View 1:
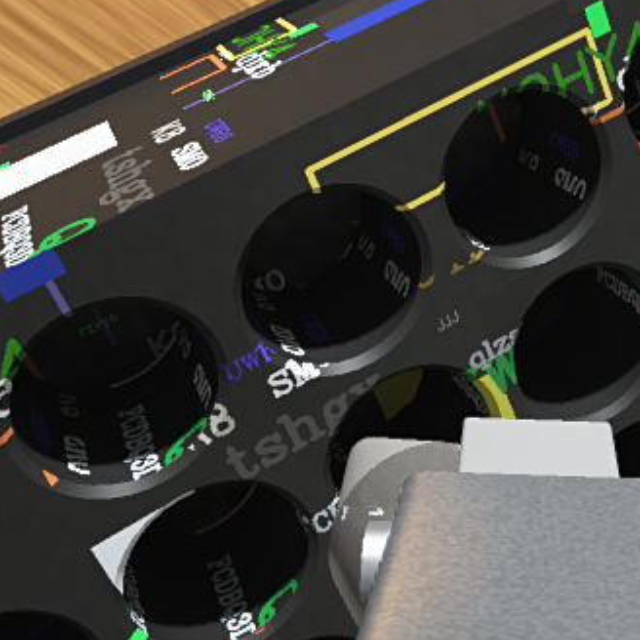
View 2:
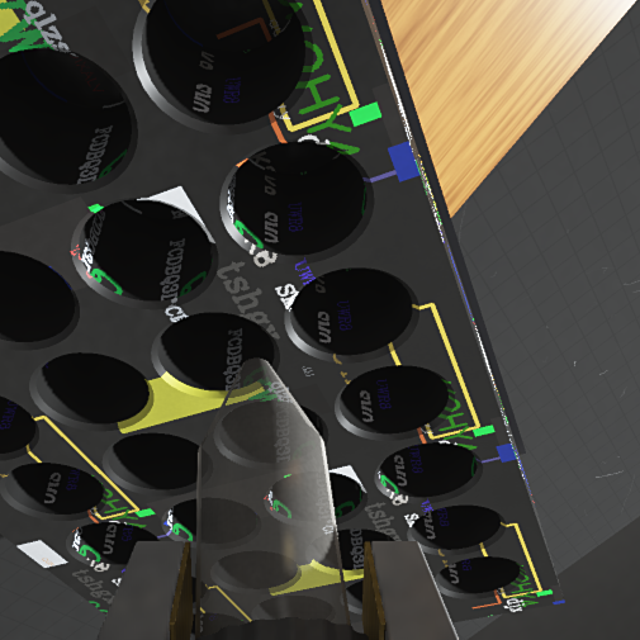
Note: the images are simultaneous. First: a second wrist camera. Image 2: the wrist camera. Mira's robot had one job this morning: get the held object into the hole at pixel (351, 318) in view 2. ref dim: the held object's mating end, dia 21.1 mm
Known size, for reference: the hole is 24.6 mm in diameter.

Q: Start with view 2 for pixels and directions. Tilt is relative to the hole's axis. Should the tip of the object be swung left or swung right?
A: It should be swung right.

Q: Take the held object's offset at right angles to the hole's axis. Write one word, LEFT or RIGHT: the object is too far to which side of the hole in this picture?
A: LEFT

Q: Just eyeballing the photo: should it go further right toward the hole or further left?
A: It should go further right.
